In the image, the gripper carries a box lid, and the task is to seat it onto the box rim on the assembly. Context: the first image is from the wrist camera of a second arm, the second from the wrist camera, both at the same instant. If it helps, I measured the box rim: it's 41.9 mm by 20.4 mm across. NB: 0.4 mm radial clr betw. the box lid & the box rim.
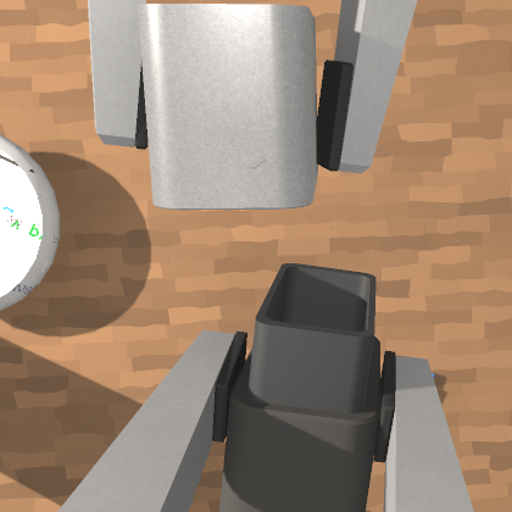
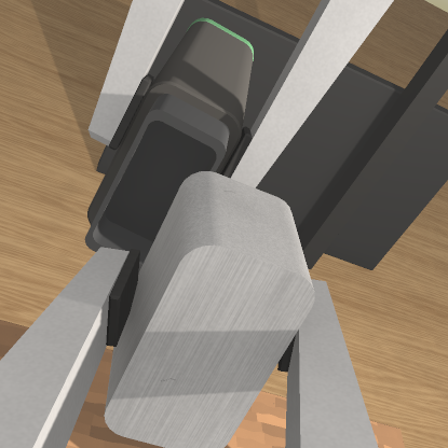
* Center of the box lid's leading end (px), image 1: (246, 187)
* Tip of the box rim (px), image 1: (322, 295)
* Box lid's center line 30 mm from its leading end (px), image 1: (238, 17)
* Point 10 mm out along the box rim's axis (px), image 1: (329, 244)
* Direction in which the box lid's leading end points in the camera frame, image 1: [0.00, 0.96, 0.28]
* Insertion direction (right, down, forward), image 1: [-0.14, 0.95, 0.28]
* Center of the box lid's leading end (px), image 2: (202, 271)
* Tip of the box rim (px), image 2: (153, 197)
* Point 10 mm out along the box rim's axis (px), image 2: (146, 214)
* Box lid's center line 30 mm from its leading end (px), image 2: (206, 357)
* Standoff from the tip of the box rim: 18 mm
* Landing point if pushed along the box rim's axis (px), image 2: (209, 235)
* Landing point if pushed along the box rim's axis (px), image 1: (237, 280)

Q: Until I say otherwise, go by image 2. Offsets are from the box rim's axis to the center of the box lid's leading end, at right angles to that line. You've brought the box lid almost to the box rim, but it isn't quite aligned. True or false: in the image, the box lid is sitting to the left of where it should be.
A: False

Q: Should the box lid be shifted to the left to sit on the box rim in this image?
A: Yes

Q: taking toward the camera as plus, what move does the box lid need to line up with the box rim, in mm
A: +6 mm

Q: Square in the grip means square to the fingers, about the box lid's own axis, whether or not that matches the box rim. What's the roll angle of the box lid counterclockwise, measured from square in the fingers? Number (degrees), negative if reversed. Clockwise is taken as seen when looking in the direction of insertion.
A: -18

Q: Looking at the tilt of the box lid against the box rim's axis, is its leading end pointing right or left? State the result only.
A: Left

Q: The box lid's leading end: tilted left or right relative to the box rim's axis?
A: Left

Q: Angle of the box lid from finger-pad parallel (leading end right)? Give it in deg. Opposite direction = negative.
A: -9

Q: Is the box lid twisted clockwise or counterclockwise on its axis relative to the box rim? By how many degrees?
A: Counterclockwise, 3°

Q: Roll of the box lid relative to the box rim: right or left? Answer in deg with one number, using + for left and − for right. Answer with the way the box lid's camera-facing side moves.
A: 3

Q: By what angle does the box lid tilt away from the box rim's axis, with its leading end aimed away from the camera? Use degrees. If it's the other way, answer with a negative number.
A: -1
